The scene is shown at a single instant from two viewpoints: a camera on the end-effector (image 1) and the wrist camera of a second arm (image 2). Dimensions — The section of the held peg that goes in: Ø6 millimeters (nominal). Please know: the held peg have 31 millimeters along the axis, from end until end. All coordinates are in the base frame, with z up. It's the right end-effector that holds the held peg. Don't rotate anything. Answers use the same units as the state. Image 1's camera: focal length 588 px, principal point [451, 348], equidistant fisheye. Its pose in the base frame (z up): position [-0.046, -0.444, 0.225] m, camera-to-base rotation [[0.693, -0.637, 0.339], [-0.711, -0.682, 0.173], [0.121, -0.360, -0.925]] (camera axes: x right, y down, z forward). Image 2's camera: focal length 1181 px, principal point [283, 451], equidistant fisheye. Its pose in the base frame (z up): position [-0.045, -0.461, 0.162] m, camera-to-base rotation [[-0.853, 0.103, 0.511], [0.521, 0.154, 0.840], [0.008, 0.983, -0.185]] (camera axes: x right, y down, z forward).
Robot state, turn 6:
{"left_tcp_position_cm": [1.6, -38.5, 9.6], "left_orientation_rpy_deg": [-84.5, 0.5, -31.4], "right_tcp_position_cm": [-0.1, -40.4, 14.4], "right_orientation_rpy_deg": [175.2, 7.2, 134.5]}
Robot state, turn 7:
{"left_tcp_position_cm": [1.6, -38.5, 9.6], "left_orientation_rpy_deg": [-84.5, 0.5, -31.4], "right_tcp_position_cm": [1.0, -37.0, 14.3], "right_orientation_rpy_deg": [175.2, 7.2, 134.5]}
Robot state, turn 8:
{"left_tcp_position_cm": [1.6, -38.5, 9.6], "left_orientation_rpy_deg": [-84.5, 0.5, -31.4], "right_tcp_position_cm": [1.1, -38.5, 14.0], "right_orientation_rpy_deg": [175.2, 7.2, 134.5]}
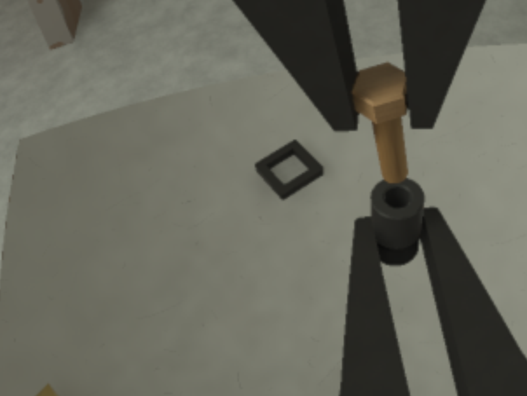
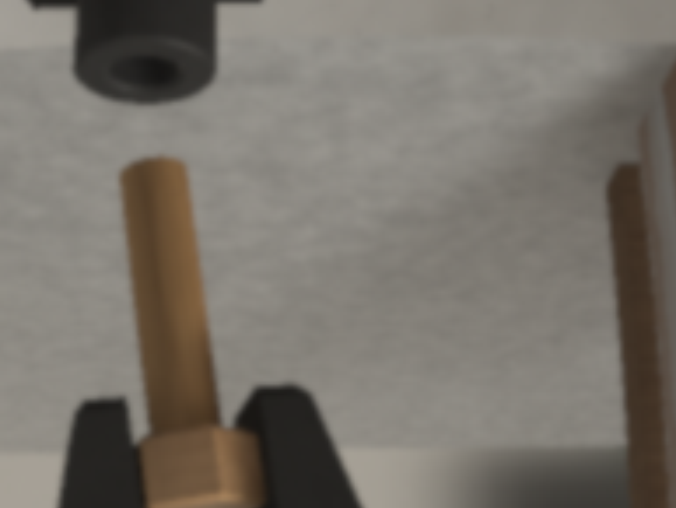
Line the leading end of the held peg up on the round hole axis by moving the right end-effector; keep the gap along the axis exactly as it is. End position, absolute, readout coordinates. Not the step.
[1.2, -38.5, 14.0]
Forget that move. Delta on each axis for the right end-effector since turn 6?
[1.2, 1.9, -0.4]
